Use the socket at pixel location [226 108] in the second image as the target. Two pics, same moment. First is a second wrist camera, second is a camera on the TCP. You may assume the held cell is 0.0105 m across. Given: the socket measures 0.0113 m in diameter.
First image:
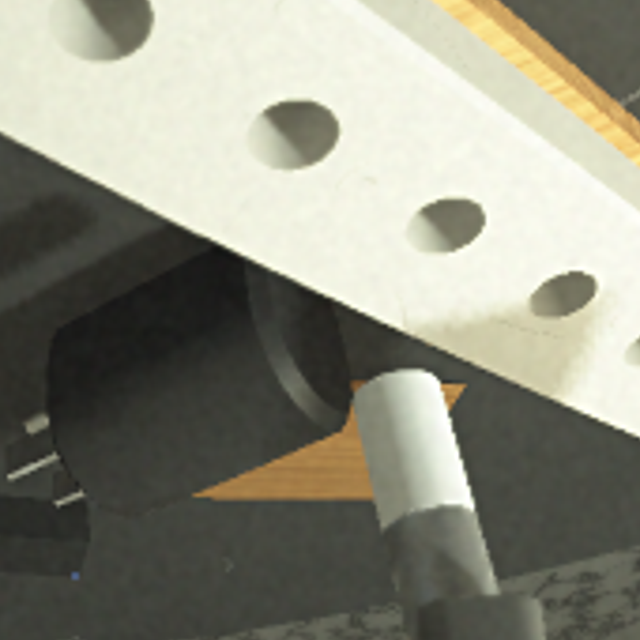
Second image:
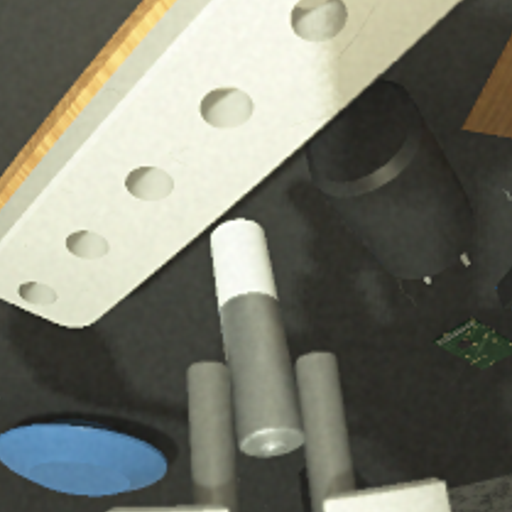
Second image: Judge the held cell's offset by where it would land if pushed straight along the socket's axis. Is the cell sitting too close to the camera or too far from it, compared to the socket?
Too far
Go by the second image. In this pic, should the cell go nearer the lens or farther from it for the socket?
Nearer
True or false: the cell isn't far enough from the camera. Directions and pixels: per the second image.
False
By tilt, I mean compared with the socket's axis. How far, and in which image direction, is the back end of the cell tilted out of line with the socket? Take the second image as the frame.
3.8° to the right
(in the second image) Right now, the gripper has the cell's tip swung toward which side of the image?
Left
